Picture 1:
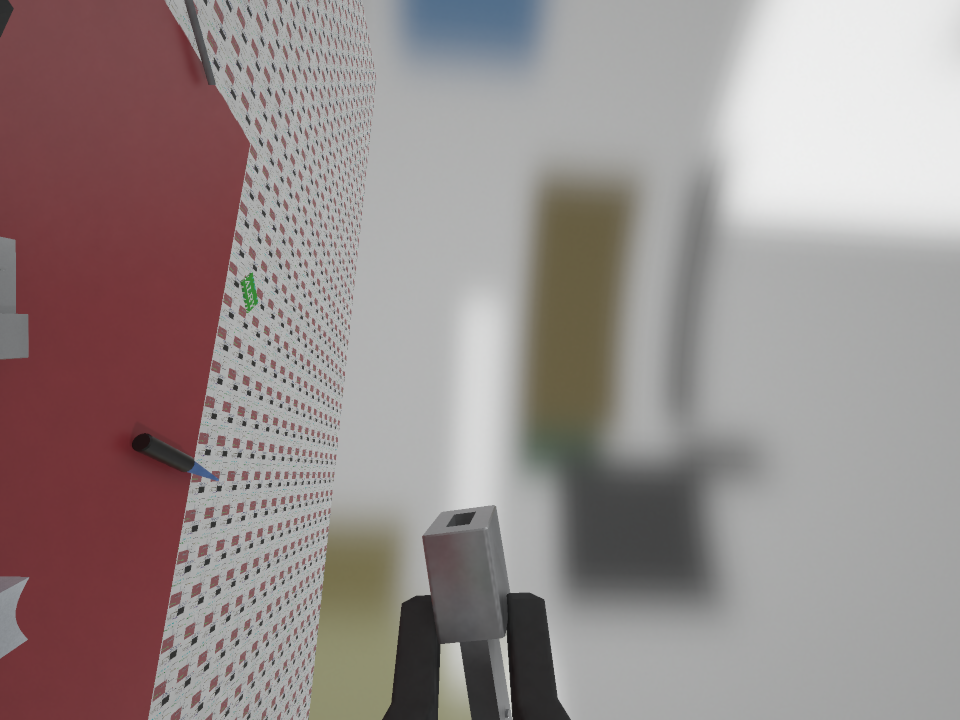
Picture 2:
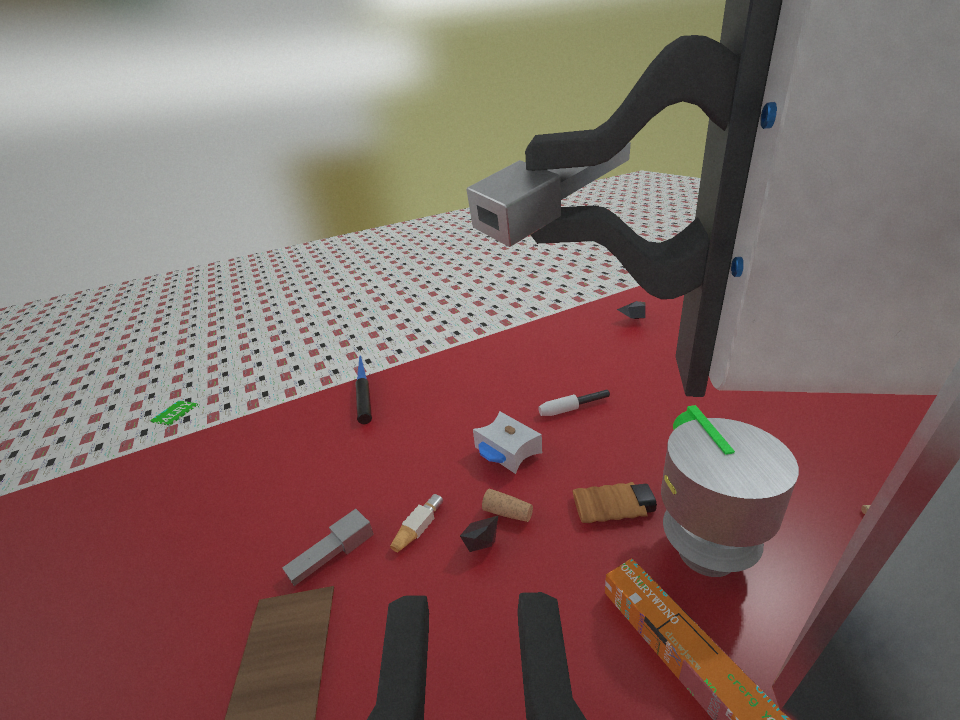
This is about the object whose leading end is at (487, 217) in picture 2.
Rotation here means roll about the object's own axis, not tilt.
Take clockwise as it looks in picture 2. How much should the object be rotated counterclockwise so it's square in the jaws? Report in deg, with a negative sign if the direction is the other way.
9
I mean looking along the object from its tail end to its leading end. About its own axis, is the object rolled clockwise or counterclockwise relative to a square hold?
counterclockwise
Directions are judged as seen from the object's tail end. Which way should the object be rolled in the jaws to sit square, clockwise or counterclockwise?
clockwise
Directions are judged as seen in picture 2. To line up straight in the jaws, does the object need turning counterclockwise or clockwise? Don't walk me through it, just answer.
counterclockwise
